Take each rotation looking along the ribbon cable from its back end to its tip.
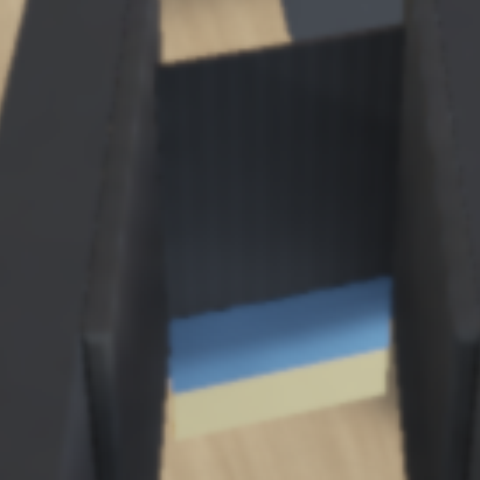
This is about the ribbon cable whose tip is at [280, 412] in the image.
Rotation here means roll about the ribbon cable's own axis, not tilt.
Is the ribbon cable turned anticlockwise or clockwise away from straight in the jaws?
Anticlockwise

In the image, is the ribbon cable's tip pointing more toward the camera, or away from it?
Away
